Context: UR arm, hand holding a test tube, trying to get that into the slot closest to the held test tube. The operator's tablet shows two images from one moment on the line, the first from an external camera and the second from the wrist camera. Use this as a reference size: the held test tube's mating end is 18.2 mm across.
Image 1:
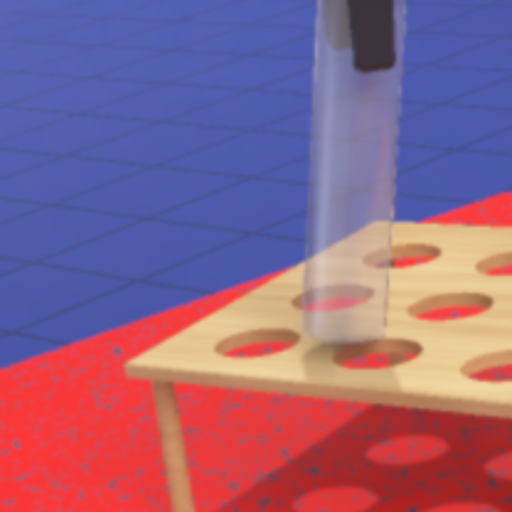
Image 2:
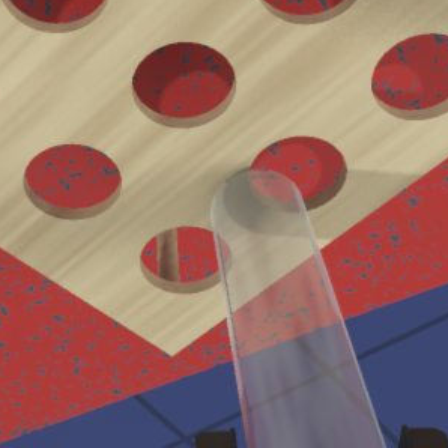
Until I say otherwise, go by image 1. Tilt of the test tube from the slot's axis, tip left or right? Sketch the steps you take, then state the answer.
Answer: Tip at [343, 334]
50 mm back along its center line: [356, 105]
If it were straight, that would be at [314, 108]
The difference has a component of 41.6 px right
At about 4.81 px/mm, that's 41.6 / 4.81 = 8.6 mm
Its tail end leans asin(8.6 / 50) = 10° that way, so its tip points left
So: Left
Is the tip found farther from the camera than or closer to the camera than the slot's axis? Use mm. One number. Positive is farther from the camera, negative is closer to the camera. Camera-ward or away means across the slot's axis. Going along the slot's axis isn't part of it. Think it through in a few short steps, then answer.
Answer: Image 1: tip at [343, 334], slot at [377, 353]
Image 2: tip at [256, 207], slot at [297, 175]
Let g be the gap along the axis, d the offset away from image 1's camera, and s the offset to the right in image 1
s ≈ -6.7 mm
In image 1 it looks 5.1 mm out along the axis: 0.94 g + 0.33 d = 5.1
In image 2 it looks -9.3 mm across the axis (right is positive): -0.91 d + 0.41 s = -9.3
Solving: g = 2.9 mm, d = 7.2 mm
So: +7.2
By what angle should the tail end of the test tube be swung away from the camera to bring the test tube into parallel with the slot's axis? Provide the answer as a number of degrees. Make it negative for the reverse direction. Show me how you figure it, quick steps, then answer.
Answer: If it were straight, the test tube would be seen about 71° from end-on
It's seen about 73° from end-on
Its tail end leans 73 - 71 = 2° farther from the camera, so its tip points closer to the camera
So: -2
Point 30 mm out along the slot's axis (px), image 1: [361, 218]
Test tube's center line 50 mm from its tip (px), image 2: [301, 392]
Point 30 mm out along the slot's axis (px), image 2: [325, 292]
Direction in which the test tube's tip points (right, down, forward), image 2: [-0.02, -0.35, 0.94]
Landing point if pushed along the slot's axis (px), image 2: [254, 197]
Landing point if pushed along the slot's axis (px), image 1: [345, 346]
